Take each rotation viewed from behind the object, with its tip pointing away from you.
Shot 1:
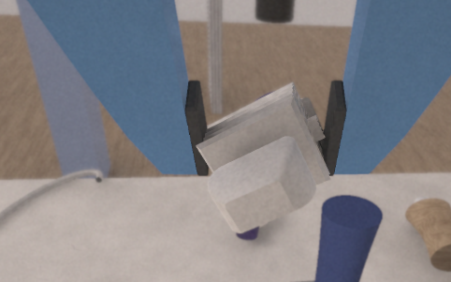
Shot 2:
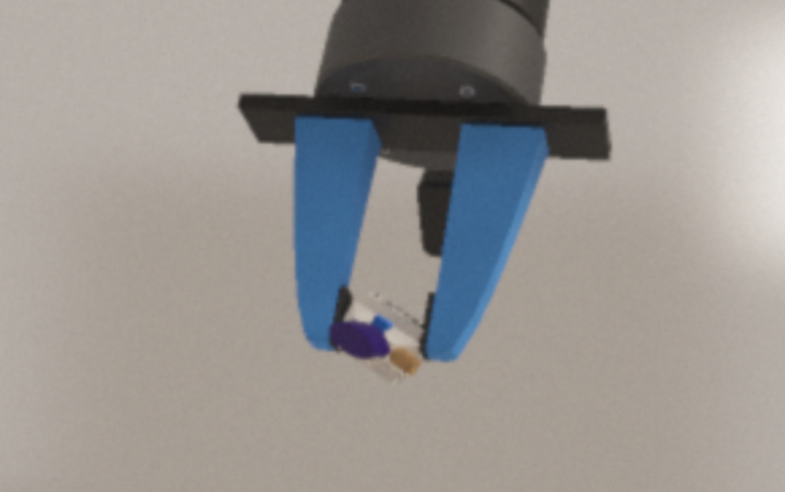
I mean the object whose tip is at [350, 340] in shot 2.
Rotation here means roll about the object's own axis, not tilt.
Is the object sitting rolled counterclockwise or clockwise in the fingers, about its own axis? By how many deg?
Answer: 27° counterclockwise
